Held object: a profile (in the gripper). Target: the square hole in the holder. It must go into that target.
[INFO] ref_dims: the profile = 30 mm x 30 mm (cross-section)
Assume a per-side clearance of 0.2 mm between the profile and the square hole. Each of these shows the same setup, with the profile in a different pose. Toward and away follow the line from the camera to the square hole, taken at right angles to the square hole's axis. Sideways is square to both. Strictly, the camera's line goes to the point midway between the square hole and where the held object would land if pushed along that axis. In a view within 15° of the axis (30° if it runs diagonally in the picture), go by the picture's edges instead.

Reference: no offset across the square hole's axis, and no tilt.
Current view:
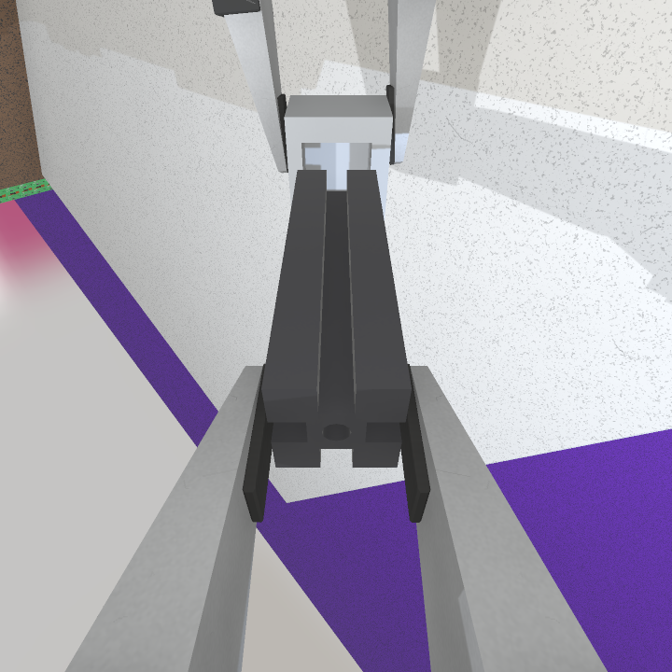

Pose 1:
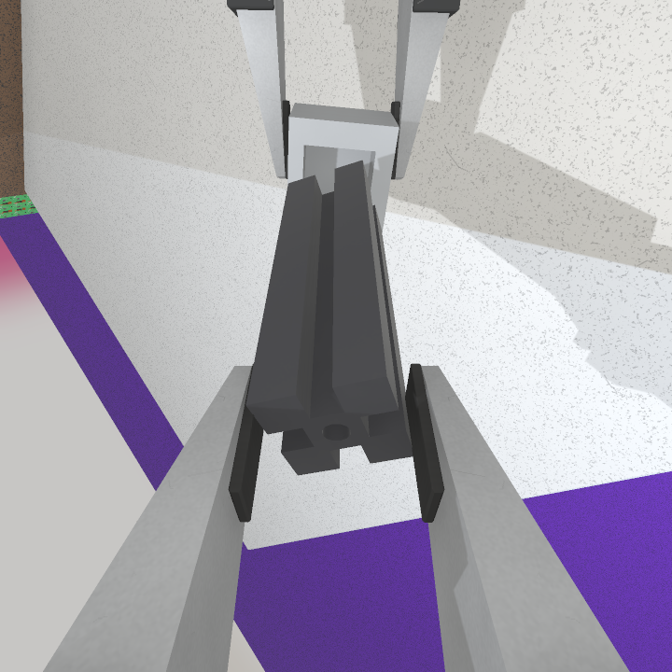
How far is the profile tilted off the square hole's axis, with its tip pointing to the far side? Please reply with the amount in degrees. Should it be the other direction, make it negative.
-6

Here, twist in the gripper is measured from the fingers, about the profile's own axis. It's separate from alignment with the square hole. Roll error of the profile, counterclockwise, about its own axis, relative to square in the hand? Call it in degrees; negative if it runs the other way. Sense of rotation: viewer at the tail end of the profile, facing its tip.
18

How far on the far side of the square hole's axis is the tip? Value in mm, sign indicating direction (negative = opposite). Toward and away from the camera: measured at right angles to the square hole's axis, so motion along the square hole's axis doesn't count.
2.2
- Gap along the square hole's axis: 21.2 mm

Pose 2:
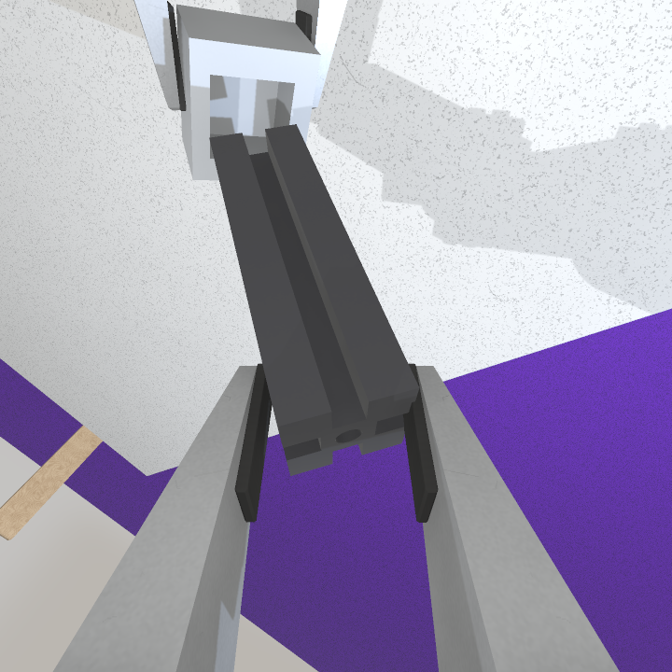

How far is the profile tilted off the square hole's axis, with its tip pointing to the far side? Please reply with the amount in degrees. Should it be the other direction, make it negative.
0

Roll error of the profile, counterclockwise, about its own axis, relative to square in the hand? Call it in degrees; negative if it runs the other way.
0

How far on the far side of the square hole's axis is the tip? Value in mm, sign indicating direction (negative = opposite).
7.5
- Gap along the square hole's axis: 19.0 mm

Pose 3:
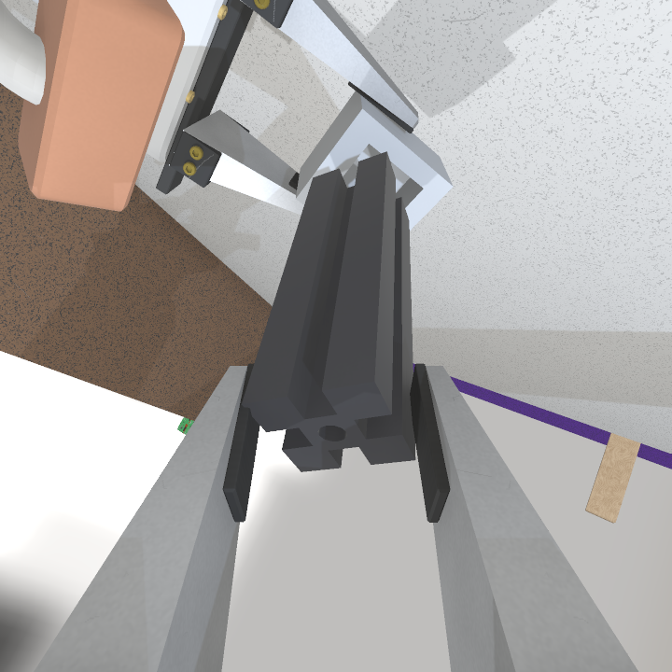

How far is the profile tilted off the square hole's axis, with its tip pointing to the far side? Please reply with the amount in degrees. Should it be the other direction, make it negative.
-1

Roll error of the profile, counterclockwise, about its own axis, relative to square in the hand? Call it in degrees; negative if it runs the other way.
22

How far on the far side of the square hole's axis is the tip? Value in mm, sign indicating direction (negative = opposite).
-5.0
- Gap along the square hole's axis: 13.3 mm

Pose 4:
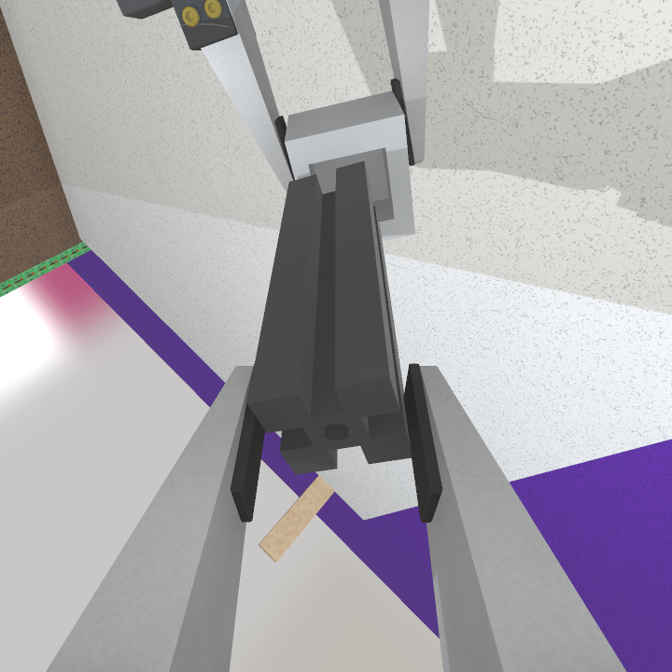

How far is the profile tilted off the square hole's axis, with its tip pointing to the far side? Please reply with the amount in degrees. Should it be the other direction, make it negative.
0

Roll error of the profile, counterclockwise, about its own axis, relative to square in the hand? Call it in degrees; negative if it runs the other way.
16

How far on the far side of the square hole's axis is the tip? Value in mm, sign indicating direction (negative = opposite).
2.8
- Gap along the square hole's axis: 4.5 mm

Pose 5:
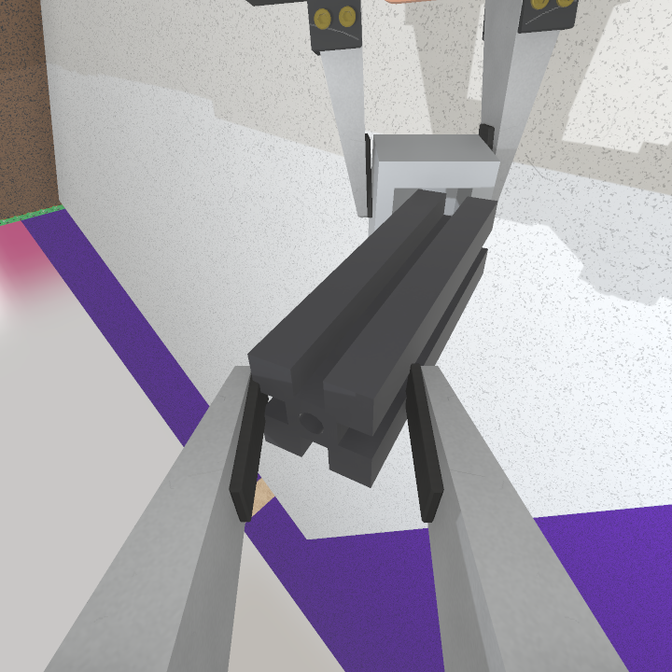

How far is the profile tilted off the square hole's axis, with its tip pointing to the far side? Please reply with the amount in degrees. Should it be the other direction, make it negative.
15

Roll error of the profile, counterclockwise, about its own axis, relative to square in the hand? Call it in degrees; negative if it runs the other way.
2
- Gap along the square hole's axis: 7.8 mm

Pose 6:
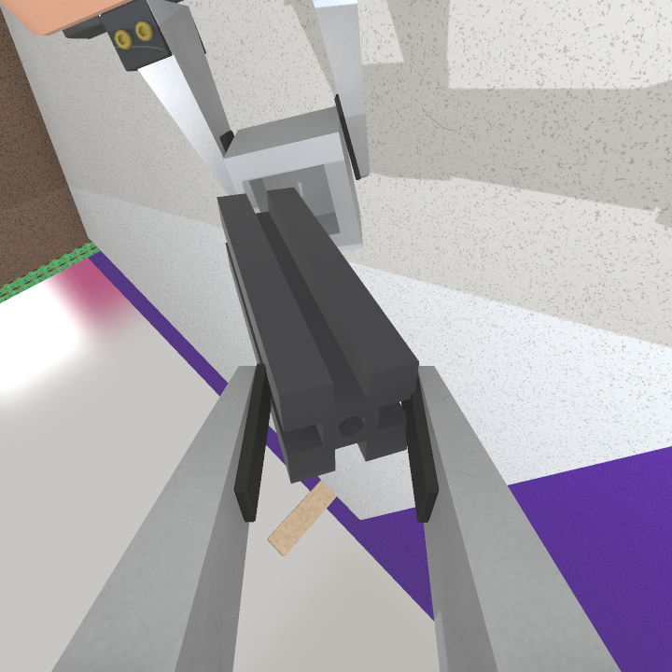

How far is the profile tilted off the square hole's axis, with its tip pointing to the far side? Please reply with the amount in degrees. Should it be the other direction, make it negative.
9

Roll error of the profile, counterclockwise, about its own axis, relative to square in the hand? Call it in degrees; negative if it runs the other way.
1

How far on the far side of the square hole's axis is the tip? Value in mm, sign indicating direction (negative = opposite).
8.9
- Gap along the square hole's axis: 7.3 mm

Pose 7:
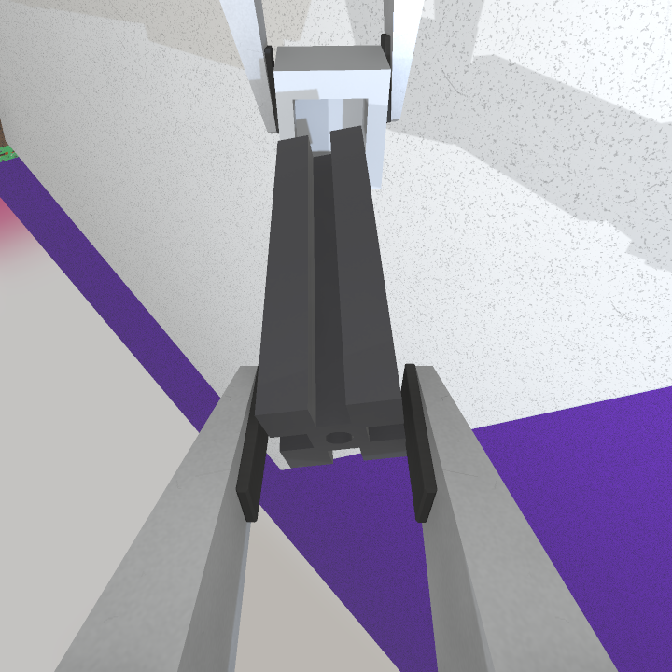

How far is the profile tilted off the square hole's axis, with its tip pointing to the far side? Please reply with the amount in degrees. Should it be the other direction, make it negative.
-5

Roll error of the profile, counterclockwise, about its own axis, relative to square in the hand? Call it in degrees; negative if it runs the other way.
10

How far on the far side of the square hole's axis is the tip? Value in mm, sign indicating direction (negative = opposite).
-0.2
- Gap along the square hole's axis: 29.8 mm
